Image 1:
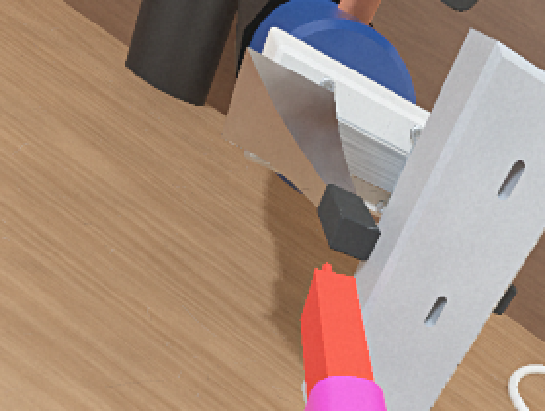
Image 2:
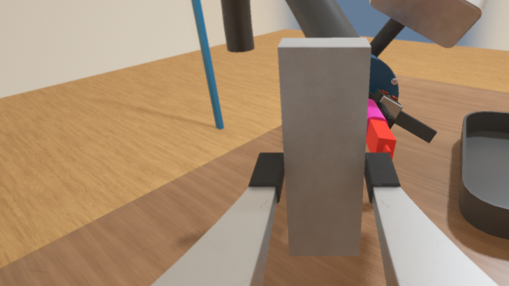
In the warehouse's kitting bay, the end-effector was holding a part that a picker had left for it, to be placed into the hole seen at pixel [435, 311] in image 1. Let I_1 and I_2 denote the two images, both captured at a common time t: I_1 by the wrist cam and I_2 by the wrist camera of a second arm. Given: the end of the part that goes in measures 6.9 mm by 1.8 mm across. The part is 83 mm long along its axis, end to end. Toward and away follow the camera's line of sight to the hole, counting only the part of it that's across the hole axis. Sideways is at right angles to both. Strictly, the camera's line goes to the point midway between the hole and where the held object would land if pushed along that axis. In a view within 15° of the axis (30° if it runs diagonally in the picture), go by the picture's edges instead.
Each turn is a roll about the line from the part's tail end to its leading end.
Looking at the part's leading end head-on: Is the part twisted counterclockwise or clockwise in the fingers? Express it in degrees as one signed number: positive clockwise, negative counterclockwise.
-22
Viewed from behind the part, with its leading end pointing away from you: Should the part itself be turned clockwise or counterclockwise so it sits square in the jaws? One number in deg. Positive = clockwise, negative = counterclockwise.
-22
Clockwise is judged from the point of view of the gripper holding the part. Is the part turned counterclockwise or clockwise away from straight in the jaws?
clockwise
